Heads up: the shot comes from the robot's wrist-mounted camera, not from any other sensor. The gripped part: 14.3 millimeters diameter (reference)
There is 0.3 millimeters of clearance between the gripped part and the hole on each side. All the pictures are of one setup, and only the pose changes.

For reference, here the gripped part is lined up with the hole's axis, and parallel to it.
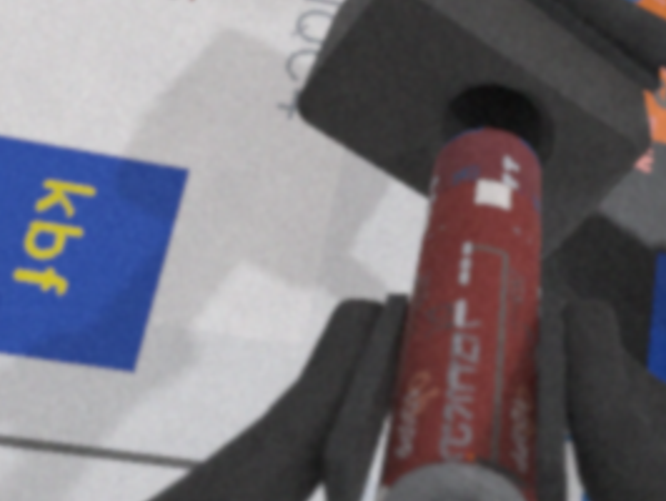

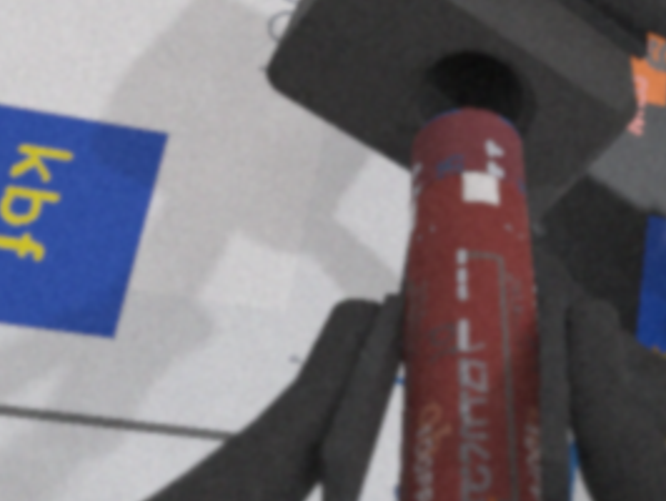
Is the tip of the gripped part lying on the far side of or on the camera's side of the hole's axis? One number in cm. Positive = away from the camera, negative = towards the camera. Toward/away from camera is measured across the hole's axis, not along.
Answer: 0.27

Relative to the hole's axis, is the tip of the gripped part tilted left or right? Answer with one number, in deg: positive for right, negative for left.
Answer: -6

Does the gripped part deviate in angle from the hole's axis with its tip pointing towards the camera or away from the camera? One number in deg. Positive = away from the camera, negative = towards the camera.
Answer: -6

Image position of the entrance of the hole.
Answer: (469, 105)
